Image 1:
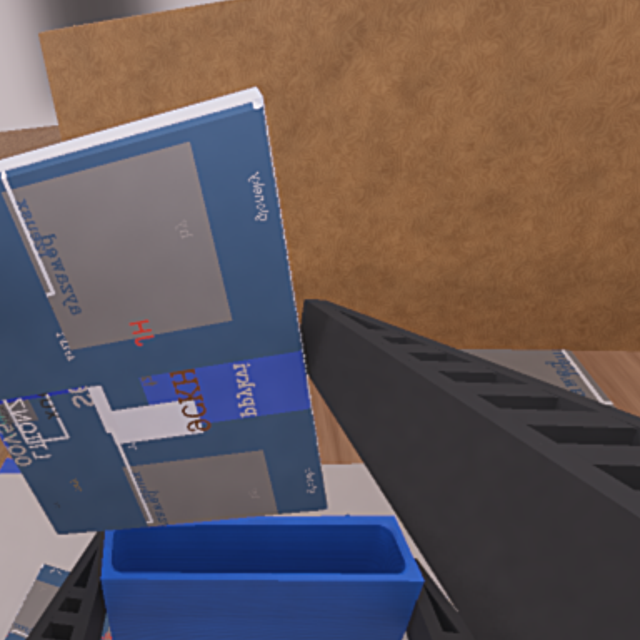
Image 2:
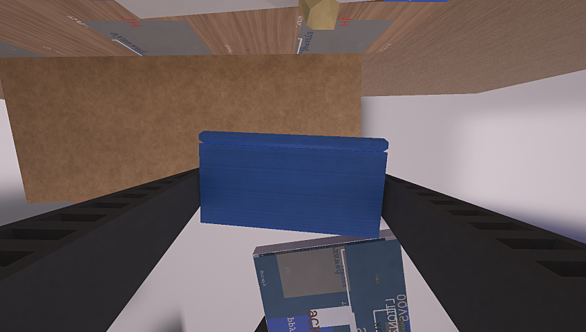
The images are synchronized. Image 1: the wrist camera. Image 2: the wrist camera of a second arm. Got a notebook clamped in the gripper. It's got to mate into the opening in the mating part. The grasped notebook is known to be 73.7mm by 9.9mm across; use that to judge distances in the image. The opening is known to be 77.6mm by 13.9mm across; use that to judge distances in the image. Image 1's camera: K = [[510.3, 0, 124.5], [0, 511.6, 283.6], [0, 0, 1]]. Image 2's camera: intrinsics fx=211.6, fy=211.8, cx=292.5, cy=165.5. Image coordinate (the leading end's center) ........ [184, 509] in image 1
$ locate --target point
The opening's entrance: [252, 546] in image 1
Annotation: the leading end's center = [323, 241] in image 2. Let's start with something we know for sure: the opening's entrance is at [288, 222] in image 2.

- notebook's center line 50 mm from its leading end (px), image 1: [132, 372]
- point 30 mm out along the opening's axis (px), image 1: [258, 472]
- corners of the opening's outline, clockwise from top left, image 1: [113, 523], [389, 522], [411, 572], [110, 570]
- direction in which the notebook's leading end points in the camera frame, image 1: [0.29, 0.83, 0.47]
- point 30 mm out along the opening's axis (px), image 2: [286, 277]
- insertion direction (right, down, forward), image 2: [0.04, -0.99, -0.14]
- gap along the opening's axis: 10.4 mm
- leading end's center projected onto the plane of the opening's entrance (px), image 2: [324, 222]
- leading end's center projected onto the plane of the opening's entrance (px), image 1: [185, 533]
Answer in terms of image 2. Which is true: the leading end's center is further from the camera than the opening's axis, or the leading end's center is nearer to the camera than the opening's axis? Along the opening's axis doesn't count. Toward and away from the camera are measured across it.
further
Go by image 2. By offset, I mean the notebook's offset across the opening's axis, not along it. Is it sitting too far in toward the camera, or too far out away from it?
Too far out away from it
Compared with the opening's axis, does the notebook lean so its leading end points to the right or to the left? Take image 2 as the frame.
left
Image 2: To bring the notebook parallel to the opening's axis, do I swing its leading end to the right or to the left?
right
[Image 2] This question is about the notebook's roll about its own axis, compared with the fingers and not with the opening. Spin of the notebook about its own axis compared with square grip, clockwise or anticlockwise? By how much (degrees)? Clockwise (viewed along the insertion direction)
clockwise, 6°
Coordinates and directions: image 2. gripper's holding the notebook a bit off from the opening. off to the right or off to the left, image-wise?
to the right
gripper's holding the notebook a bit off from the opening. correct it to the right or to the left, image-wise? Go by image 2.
to the left
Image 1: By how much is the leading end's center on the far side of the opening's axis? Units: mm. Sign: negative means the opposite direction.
1.7
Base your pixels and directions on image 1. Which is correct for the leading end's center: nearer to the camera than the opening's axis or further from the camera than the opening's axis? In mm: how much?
further, 1.7 mm
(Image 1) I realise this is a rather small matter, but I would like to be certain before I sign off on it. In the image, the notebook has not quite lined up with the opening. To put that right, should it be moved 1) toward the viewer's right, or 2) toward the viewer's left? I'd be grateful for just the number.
1
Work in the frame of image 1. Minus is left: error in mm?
-18.5 mm
